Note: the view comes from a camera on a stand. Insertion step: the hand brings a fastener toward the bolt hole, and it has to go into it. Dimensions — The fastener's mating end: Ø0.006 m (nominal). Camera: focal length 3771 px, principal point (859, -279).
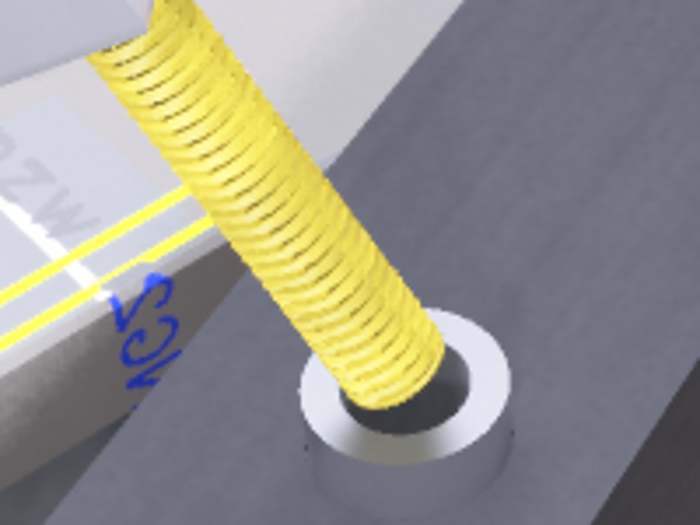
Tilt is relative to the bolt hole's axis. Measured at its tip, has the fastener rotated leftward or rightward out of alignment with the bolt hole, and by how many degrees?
Rightward, 25.0°
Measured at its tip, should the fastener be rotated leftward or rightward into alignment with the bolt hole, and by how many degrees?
Leftward, 25.0°
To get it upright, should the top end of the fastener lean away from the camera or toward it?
toward
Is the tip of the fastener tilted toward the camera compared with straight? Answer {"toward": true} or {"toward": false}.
{"toward": true}
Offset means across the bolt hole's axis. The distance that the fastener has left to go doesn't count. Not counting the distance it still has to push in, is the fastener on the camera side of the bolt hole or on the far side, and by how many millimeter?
On the camera side, 1.2 mm.
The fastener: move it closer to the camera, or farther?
Farther
